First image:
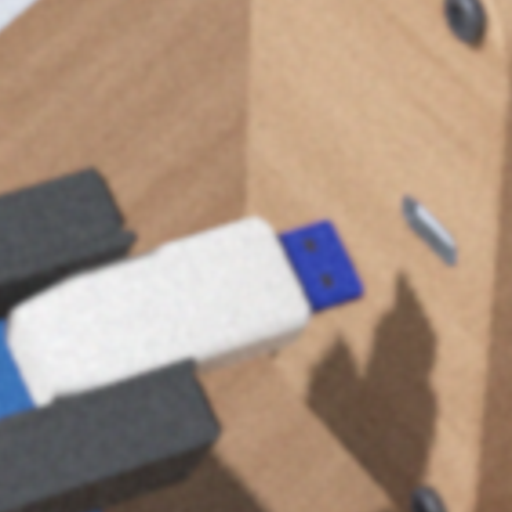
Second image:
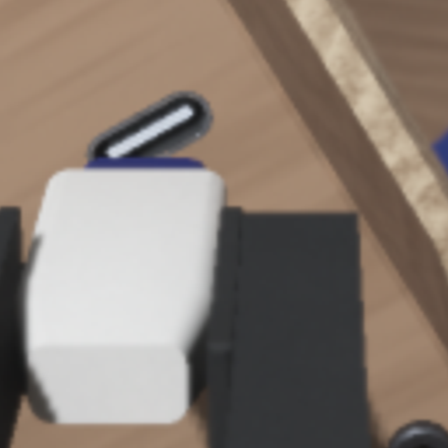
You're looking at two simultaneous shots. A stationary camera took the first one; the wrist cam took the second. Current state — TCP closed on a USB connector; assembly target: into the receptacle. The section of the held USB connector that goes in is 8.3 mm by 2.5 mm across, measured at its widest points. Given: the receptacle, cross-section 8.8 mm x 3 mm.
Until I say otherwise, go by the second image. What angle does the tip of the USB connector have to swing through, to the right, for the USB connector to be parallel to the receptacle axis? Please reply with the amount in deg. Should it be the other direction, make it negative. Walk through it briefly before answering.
Tip at (145, 174)
30 mm back along its center line: (110, 365)
If it were straight, that would be at (117, 378)
The difference has a component of 8.5 px to the left
At about 18.36 px/mm, that's 8.5 / 18.36 = 0.5 mm
Its tail end leans asin(0.5 / 30) = 1° that way, so its tip points to the right
Final answer: -1
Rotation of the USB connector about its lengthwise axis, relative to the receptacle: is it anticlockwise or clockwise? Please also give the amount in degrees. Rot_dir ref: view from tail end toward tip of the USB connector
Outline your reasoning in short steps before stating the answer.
Across its tip, its midline runs from (83, 174) to (207, 174)
Matched to the receptacle, that would run from (93, 203) to (198, 145)
So it's rolled about 30° clockwise
Final answer: 30° clockwise
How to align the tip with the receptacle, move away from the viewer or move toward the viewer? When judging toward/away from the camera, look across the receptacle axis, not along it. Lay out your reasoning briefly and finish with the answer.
The second image: tip at (145, 174), receptacle at (149, 136)
The first image: tip at (345, 258), receptacle at (429, 230)
Let g be the gap along the axis, d the offset away from the second image's camera, and s the offset to the right in the second image
s ≈ 0.1 mm
In the second image it looks 2.5 mm out along the axis: 0.36 g + 0.93 d = 2.5
In the first image it looks 7.9 mm out along the axis: 0.89 g + 0.44 d - 0.06 s = 7.9
Solving: g = 9.3 mm, d = -0.9 mm
Final answer: away
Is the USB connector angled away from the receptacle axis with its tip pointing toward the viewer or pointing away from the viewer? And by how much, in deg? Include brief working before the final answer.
Tip at (145, 174)
30 mm back along its center line: (110, 365)
If it were straight, that would be at (117, 378)
The difference has a component of 11.4 px toward the viewer
At about 16.35 px/mm, that's 11.4 / 16.35 = 0.7 mm
Its tail end leans asin(0.7 / 30) = 1° that way, so its tip points away from the viewer
Final answer: 1° away
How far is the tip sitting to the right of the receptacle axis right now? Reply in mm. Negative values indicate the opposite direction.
0.1
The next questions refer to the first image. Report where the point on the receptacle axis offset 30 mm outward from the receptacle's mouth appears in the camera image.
(141, 329)
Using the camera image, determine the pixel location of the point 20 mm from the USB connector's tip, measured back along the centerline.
(152, 320)
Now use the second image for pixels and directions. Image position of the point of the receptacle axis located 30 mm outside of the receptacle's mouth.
(124, 319)
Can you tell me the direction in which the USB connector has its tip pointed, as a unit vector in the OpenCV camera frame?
[0.00, -0.40, 0.92]
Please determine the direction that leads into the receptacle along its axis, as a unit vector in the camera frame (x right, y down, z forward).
[-0.01, -0.43, 0.90]
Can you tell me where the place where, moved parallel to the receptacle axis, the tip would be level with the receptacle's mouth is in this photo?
(152, 124)
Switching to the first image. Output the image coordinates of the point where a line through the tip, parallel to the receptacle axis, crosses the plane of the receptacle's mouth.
(433, 228)
